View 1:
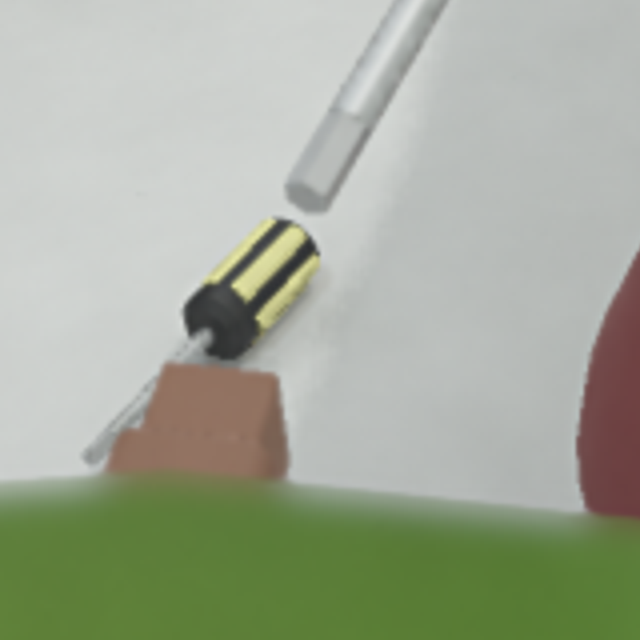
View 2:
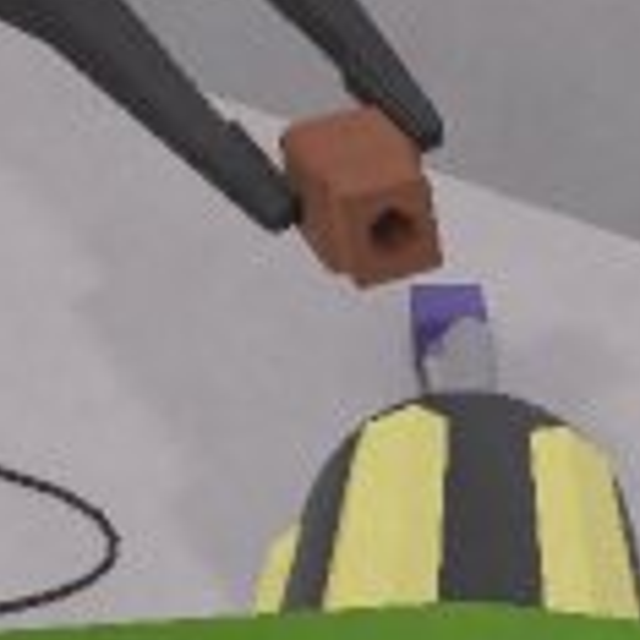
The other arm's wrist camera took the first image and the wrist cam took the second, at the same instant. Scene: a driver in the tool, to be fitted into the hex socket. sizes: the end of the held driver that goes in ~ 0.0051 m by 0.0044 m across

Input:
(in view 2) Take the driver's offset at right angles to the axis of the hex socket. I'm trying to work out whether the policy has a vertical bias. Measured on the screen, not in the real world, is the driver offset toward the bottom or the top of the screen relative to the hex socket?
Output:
Bottom
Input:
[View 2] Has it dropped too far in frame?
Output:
Yes
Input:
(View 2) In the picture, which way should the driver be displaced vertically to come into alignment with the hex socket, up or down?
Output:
Up
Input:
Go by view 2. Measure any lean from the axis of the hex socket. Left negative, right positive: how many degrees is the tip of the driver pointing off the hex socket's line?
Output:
18°
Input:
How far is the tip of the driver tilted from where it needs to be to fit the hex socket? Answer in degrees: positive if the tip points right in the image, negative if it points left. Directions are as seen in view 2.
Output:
+18°
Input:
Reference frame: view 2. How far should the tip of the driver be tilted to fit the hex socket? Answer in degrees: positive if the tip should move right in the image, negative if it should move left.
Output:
-18°
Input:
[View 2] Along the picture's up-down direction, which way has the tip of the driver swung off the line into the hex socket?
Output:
Downward
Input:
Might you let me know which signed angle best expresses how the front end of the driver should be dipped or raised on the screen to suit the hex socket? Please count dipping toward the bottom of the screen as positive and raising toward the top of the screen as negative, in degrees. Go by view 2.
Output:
-10°
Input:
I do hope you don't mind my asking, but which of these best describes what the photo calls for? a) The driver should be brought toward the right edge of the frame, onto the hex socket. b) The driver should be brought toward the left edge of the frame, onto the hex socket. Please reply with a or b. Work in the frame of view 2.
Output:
a
